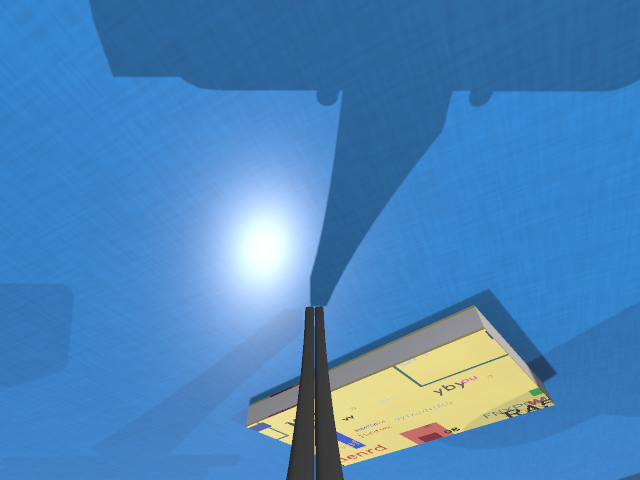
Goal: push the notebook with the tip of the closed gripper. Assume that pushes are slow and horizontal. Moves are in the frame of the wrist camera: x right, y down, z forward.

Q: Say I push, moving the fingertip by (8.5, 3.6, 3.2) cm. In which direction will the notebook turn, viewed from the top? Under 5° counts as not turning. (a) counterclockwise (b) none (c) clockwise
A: c

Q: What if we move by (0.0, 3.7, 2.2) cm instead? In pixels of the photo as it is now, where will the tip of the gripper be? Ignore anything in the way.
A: (315, 392)
